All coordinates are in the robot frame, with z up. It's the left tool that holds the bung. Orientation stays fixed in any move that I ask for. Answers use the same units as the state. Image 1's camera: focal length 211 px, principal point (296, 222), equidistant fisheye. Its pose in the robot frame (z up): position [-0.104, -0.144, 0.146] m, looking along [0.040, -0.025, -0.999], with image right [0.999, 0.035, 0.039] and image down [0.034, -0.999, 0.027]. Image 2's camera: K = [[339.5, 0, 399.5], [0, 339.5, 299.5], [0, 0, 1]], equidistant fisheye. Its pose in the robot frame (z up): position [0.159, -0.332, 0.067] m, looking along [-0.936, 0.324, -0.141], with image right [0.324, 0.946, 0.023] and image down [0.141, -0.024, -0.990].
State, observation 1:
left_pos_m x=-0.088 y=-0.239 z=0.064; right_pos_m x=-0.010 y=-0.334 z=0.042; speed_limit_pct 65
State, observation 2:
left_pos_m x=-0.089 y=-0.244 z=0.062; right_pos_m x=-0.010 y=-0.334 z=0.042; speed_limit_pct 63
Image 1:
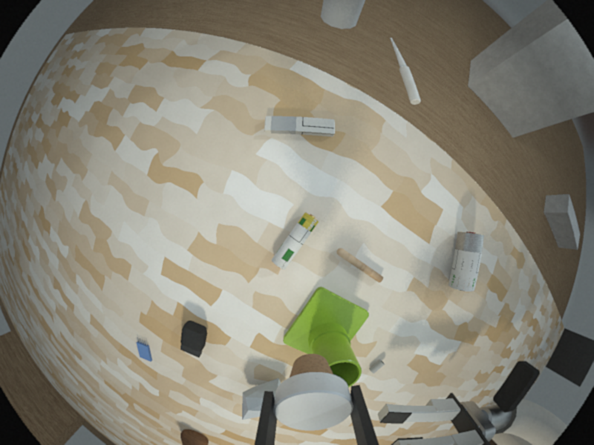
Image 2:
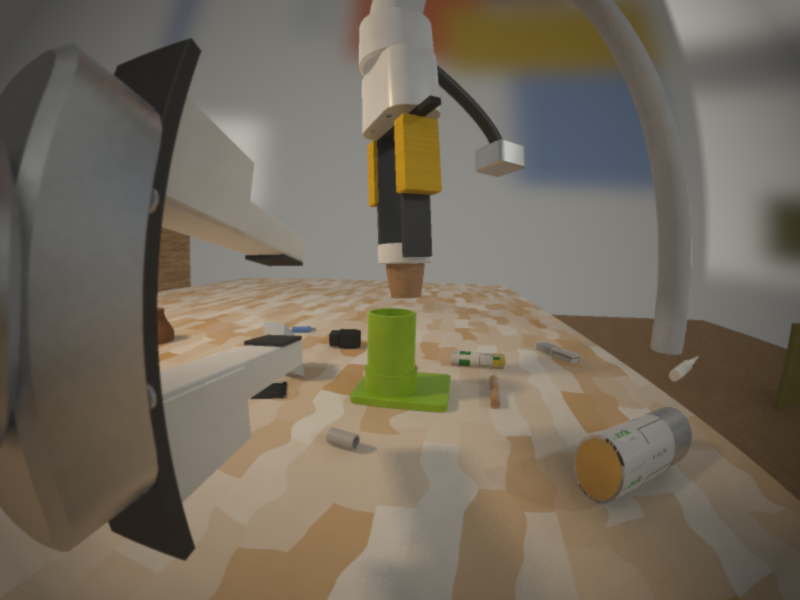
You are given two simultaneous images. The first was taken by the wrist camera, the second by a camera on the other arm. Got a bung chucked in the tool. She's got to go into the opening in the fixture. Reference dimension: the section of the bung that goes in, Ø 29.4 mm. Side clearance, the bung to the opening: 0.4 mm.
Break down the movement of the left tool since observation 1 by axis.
x=-0.001 y=-0.005 z=-0.002
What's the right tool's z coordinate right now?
0.042
